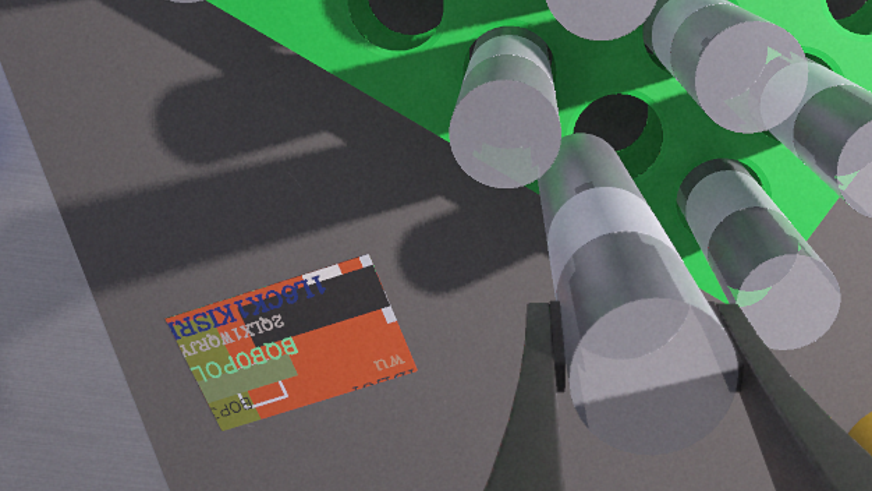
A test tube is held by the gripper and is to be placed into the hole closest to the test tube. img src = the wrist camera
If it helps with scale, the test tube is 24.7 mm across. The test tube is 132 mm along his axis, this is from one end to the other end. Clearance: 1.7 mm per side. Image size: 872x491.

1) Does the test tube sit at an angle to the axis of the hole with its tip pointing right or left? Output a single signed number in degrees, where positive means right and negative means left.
-2
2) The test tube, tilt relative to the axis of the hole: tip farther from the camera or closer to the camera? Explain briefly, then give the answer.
Tip at [579, 174]
50 mm back along its center line: [596, 221]
If it were straight, that would be at [592, 236]
The difference has a component of 13.2 px closer to the camera
At about 3.95 px/mm, that's 13.2 / 3.95 = 3.3 mm
Its back end leans asin(3.3 / 50) = 4° that way, so its tip points farther from the camera
=> farther
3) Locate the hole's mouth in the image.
[618, 139]
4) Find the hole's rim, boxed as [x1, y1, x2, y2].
[572, 94, 663, 182]
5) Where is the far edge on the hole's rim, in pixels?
[630, 180]
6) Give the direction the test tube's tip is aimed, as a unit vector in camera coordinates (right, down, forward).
[-0.04, -0.22, 0.98]
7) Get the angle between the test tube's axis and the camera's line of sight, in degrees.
14 degrees
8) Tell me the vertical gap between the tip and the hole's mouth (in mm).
15.0 mm
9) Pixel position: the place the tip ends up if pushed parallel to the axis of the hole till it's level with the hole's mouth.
[576, 159]
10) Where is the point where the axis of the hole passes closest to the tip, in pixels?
[623, 152]
